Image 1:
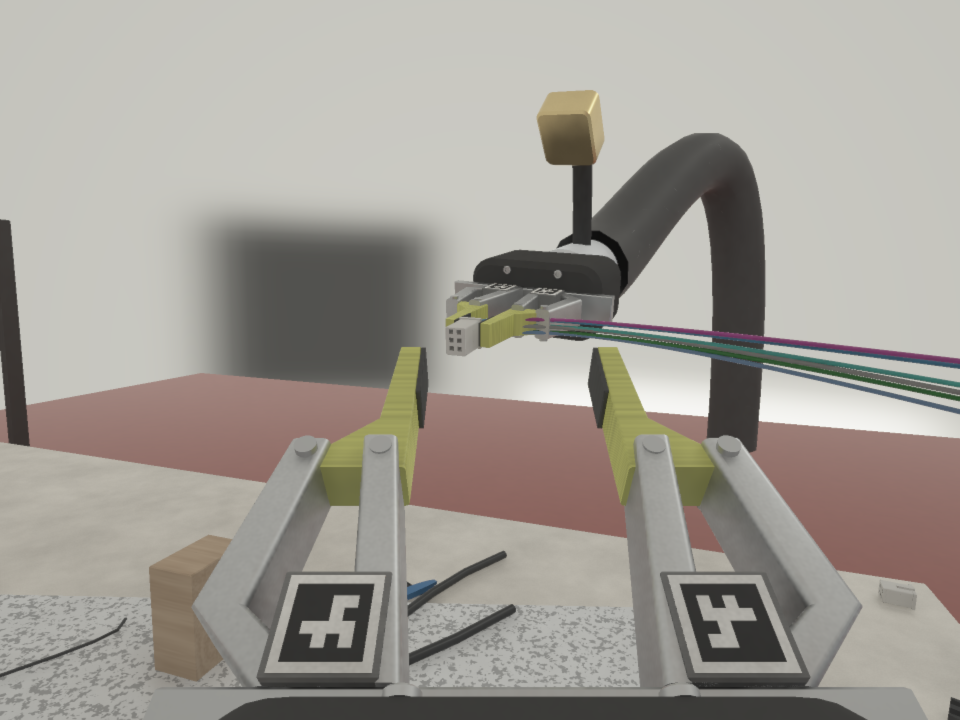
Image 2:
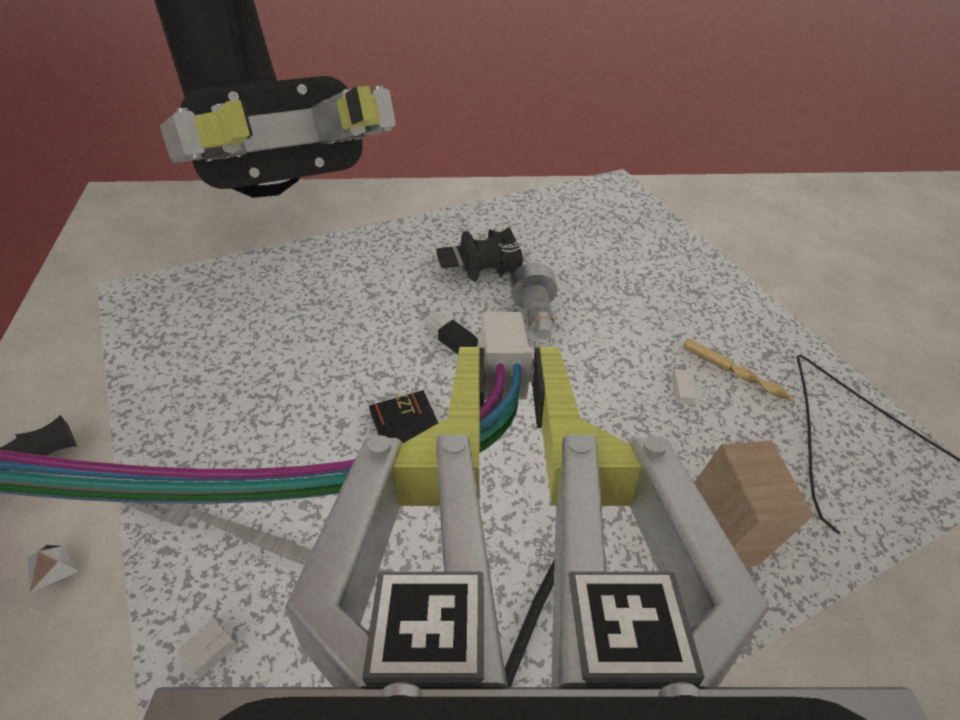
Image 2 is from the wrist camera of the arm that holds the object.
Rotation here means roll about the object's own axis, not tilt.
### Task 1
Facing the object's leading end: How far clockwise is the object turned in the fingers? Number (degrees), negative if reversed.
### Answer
-2

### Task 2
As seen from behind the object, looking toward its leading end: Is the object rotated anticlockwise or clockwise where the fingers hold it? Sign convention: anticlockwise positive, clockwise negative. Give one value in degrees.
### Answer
-2
